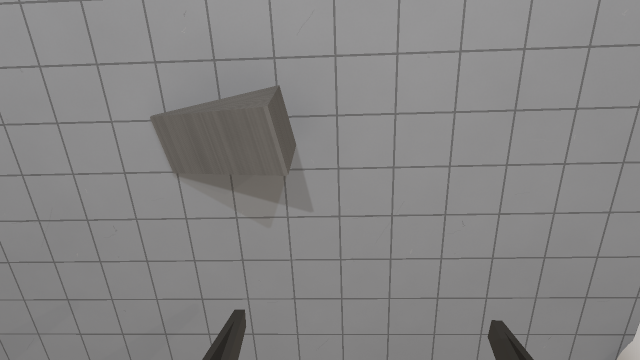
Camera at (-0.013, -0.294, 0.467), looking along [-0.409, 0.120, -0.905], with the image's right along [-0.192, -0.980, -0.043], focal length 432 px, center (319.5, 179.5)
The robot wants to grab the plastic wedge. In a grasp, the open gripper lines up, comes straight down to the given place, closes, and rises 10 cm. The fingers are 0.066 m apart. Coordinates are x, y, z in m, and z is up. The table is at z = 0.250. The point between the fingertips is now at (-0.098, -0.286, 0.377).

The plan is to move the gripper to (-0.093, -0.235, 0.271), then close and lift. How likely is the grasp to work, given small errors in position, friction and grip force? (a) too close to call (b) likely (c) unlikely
c

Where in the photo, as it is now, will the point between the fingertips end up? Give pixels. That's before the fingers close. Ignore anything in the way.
(252, 174)
